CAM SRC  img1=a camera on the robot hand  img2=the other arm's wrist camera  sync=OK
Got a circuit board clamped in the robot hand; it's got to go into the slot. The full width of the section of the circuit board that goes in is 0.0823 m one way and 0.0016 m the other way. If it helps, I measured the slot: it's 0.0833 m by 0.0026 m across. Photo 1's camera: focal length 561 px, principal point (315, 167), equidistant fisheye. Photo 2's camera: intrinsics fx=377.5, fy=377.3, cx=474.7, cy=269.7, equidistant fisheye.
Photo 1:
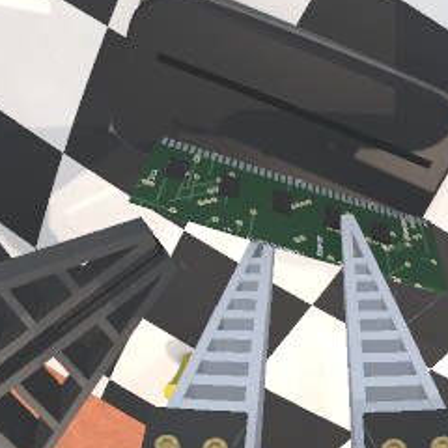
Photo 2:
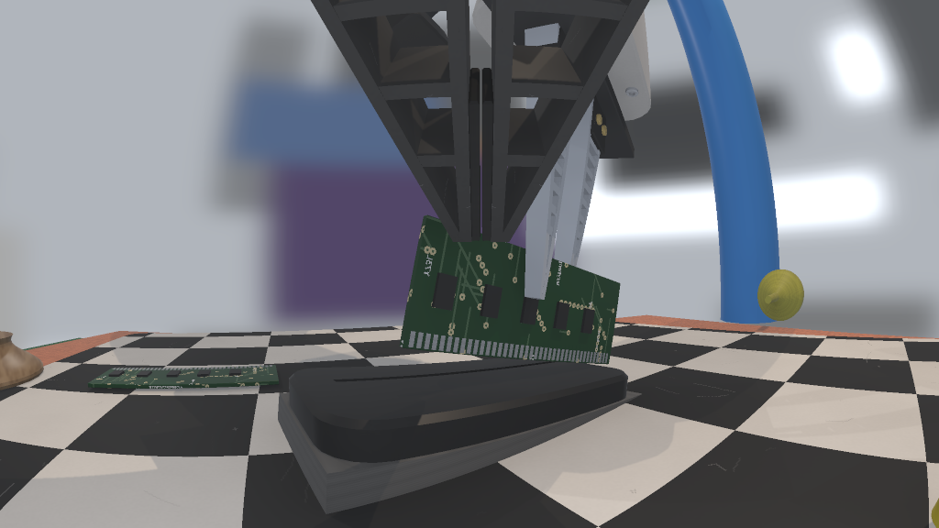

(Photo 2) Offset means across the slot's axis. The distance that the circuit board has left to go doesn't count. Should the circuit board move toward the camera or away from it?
away
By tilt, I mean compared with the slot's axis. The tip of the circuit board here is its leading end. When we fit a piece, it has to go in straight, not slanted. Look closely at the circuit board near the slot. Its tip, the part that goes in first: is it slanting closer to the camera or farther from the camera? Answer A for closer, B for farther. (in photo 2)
A
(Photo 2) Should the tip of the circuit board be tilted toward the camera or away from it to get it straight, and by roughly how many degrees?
Away from the camera, 4°
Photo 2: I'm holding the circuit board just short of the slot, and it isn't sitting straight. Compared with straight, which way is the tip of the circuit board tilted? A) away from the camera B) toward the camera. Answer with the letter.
B
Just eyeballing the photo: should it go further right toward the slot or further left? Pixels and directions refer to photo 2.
It should go further left.
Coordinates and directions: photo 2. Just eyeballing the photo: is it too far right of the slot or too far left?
It's too far right.
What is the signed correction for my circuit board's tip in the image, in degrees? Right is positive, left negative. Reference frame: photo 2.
7°
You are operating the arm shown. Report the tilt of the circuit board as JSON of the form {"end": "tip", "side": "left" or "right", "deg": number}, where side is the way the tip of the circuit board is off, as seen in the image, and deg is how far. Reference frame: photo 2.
{"end": "tip", "side": "left", "deg": 7}
